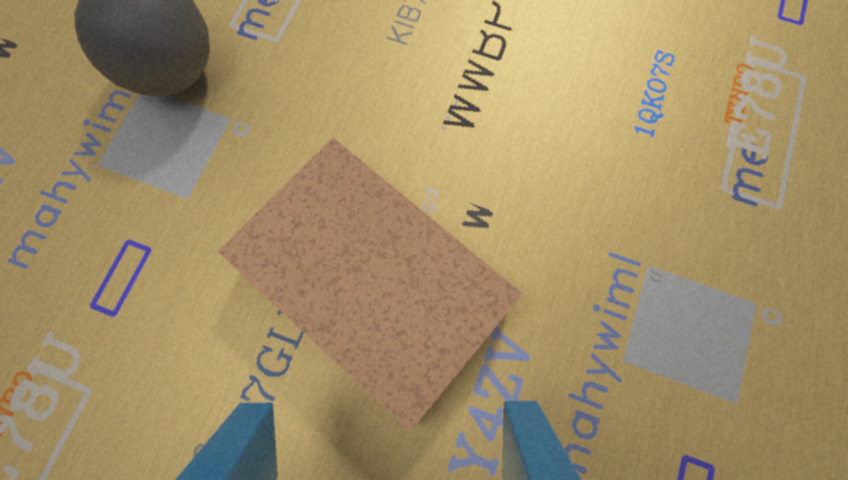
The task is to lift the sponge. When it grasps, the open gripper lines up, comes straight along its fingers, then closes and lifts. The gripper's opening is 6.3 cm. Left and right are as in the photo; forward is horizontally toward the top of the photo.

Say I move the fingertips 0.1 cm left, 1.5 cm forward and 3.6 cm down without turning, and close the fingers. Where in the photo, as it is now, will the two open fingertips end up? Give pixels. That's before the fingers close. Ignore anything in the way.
[305, 381] and [481, 380]

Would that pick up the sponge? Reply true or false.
false
